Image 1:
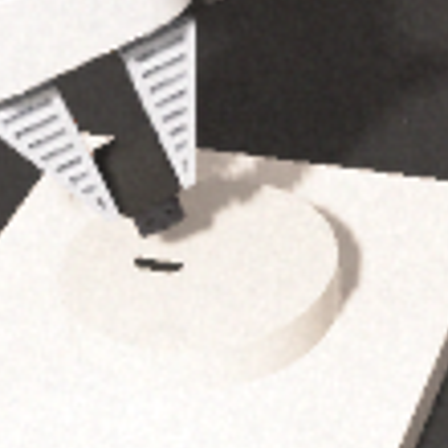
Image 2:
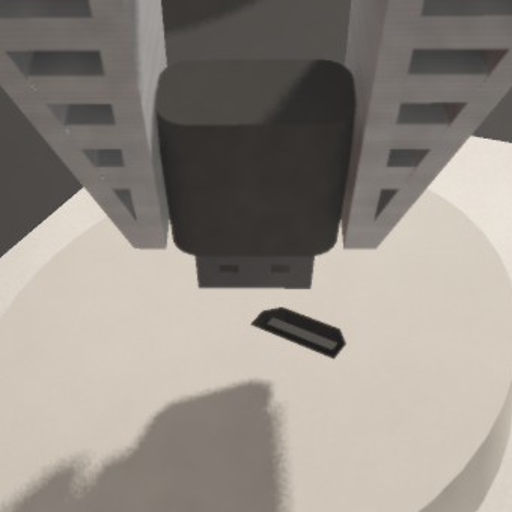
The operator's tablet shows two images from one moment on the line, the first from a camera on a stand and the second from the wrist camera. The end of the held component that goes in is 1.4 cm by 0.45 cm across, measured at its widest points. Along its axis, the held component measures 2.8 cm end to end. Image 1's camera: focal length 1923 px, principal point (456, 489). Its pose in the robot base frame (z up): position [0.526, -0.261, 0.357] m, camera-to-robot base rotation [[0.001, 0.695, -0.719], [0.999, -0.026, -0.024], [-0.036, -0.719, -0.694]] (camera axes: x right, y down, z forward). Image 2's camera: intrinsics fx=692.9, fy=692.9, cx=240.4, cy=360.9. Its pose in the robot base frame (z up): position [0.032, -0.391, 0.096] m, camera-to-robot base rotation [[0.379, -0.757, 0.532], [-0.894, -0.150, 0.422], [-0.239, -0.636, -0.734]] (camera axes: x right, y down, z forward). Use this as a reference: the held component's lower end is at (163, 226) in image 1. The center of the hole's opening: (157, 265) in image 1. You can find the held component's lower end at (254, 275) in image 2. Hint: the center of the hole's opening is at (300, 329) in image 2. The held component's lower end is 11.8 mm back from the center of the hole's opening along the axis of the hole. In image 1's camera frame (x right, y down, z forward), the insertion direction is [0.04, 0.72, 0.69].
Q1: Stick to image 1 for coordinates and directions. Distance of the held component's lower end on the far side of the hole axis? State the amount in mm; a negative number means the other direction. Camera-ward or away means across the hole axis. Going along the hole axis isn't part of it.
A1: 1.3

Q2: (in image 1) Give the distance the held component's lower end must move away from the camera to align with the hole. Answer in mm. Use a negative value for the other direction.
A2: -1.3

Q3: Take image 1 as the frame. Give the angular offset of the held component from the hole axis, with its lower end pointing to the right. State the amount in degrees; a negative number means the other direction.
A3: 15

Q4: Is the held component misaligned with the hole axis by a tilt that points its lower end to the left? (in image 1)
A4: No

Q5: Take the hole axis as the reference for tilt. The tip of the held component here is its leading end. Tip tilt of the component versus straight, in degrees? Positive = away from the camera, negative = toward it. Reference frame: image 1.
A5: -8°

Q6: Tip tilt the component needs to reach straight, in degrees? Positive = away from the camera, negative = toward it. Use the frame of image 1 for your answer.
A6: +8°

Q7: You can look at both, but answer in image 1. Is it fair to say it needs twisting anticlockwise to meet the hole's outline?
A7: No

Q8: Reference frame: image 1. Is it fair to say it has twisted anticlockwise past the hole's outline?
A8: Yes
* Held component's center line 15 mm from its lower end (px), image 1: (142, 181)
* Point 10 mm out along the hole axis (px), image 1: (152, 236)
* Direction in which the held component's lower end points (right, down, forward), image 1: [0.31, 0.74, 0.60]
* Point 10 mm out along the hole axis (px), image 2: (286, 276)
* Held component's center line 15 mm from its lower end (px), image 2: (255, 190)
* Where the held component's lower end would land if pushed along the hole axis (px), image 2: (273, 337)
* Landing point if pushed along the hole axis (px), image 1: (169, 260)
